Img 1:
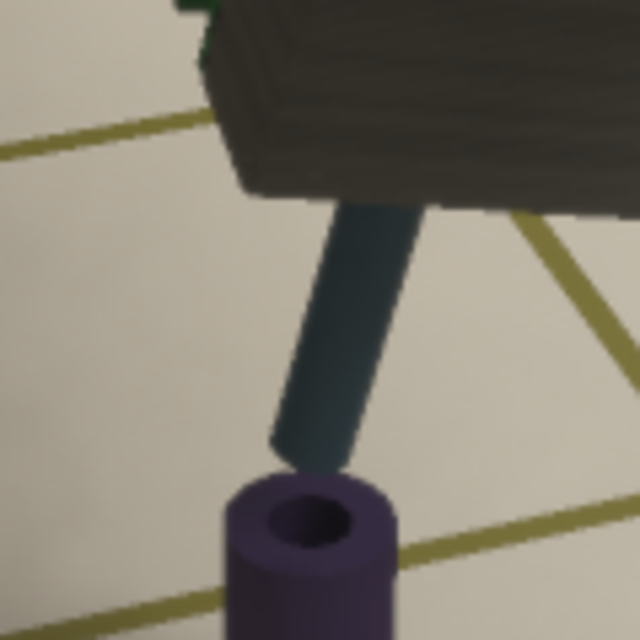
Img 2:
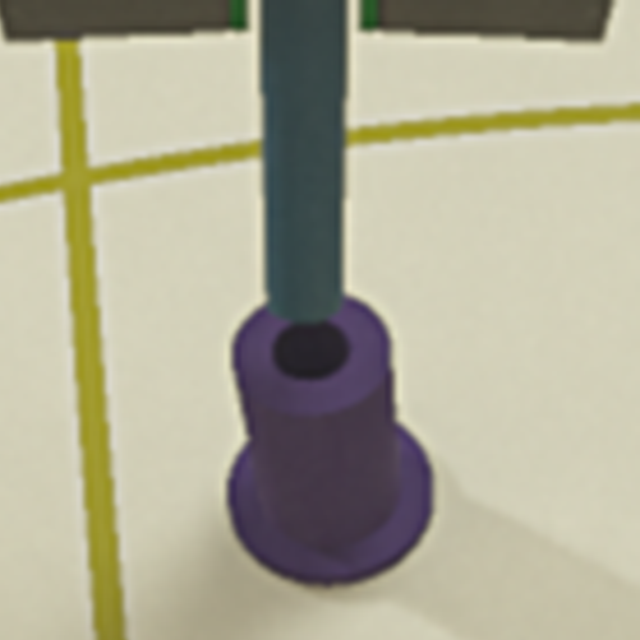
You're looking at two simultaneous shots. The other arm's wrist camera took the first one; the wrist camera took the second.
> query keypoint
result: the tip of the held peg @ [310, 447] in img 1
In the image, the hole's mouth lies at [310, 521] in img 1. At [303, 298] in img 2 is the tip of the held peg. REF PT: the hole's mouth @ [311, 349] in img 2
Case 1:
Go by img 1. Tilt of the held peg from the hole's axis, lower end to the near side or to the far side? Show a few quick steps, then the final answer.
If it were straight, the held peg would be seen about 54° from end-on
It's seen about 53° from end-on
Its top leans 54 - 53 = 1° to the near side, so its lower end points to the far side
Answer: Far side
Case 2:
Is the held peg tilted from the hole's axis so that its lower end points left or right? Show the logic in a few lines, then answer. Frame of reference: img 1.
Lower end at [310, 447]
10 mm back along its center line: [357, 285]
If it were straight, that would be at [310, 276]
The difference has a component of 47.7 px right
At about 21.13 px/mm, that's 47.7 / 21.13 = 2.3 mm
Its top leans asin(2.3 / 10) = 13° that way, so its lower end points left
Answer: Left
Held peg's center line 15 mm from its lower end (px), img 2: [303, 56]
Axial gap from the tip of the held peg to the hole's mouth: 4.6 mm
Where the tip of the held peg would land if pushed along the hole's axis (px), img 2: [311, 349]
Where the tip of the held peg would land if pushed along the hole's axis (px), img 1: [310, 521]
